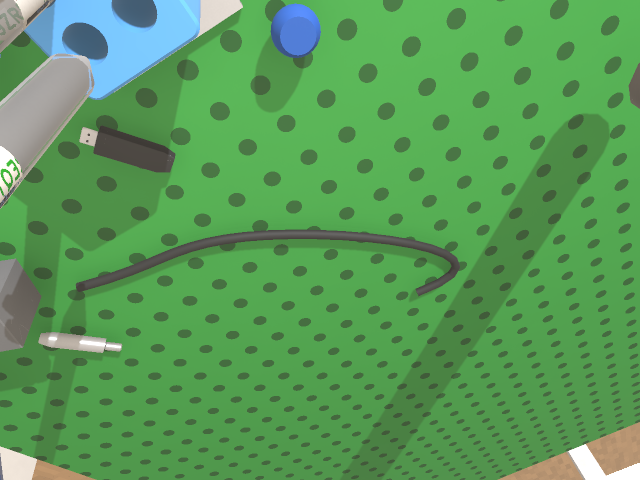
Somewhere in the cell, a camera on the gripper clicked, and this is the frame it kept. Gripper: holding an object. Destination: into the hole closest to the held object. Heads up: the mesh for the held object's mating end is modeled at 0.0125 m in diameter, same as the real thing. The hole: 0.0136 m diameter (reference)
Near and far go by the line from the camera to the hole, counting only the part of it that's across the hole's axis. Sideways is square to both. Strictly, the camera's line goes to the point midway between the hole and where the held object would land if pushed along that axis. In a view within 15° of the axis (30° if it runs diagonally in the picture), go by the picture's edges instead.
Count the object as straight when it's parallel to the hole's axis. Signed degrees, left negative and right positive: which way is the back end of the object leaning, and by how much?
-5.4°

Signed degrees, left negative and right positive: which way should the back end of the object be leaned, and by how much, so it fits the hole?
+5.4°

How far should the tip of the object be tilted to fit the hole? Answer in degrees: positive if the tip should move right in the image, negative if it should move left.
-5.4°

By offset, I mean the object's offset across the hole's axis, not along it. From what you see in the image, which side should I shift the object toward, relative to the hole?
The left

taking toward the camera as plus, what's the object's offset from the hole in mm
+4.7 mm

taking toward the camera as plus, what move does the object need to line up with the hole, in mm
-4.7 mm

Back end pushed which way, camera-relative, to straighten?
Toward the camera.

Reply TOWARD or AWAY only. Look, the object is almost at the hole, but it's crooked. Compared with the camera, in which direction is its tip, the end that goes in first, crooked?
TOWARD
